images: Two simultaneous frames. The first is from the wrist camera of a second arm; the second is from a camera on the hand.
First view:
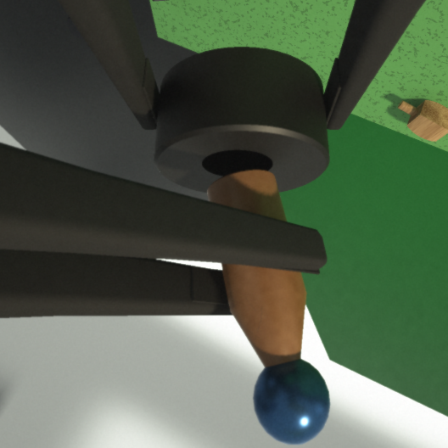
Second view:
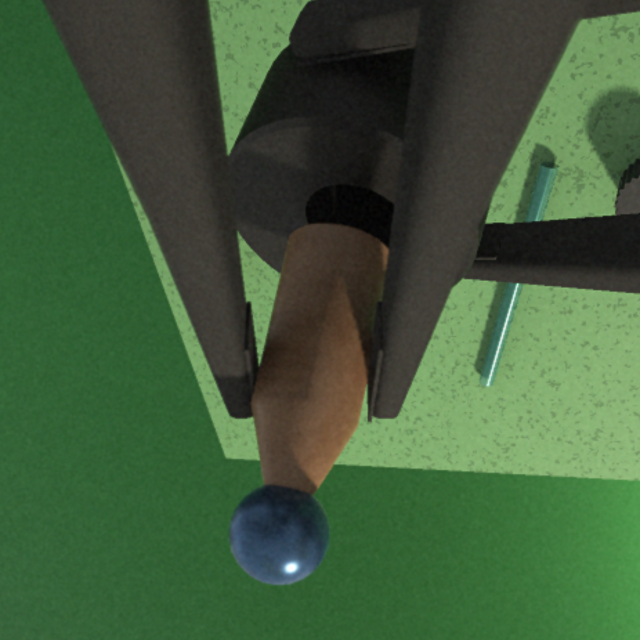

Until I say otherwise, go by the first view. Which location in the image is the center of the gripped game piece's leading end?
(240, 183)

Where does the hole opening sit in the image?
(237, 164)

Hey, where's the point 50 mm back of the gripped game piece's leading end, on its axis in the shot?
(285, 372)

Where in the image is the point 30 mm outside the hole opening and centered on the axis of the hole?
(236, 270)

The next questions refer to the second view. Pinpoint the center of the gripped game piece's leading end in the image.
(339, 248)

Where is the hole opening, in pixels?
(356, 224)

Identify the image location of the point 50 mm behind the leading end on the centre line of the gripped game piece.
(286, 502)

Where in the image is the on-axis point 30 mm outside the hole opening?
(308, 354)

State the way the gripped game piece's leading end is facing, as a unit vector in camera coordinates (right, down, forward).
[0.21, -0.96, 0.19]

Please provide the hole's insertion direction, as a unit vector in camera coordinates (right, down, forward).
[0.31, -0.88, 0.36]

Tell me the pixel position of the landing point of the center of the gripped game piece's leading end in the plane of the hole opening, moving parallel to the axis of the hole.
(347, 228)

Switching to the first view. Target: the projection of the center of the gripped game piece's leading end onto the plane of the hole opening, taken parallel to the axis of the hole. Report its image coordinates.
(240, 167)

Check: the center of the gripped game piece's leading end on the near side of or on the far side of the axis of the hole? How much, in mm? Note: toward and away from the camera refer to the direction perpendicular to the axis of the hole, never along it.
Far side, 2 mm

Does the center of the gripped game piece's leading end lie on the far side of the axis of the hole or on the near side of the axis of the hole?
Far side

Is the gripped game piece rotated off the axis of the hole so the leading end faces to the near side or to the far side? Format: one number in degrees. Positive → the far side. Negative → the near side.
1

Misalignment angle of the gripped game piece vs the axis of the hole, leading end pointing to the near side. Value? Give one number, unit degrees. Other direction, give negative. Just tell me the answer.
-1

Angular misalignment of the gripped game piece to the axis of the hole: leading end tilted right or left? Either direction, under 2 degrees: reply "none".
Left

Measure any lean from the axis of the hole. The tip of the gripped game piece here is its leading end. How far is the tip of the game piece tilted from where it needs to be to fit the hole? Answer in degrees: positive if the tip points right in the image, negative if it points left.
-12°
